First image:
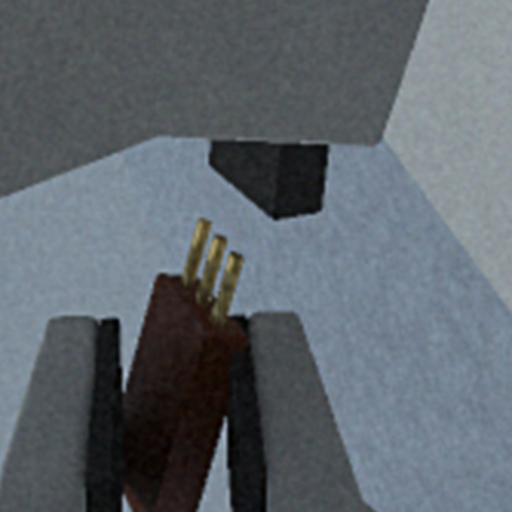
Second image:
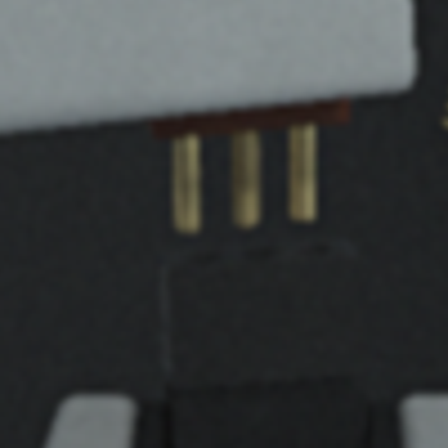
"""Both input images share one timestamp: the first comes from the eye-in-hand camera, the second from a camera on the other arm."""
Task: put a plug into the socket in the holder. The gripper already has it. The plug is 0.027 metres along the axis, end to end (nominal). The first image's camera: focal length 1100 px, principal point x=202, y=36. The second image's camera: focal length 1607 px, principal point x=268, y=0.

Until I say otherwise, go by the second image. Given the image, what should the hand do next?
Swing the plug's back end 12° away from the camera, pivoting on its tip. Twist it 4° clockwise, as seen from its back end. Shift the plug 0.7 mm right and 5.0 mm away from the camera. Then slide it straight in.
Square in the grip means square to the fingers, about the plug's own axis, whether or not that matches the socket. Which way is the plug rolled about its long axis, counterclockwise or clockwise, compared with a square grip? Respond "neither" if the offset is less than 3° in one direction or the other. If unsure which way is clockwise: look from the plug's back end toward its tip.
clockwise
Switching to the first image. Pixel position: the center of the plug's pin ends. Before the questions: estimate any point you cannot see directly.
x=220, y=237
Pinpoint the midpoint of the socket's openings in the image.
x=262, y=191
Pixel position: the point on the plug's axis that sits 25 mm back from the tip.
x=151, y=479
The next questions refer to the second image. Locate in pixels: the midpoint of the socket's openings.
x=259, y=253
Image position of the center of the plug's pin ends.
x=245, y=220
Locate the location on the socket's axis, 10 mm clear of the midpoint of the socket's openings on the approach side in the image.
x=253, y=95
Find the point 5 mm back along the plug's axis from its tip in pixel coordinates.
x=244, y=142
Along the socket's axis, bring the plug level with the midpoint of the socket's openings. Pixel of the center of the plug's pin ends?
x=247, y=274
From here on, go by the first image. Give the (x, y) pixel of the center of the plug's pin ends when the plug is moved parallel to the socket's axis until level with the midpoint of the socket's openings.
x=223, y=204
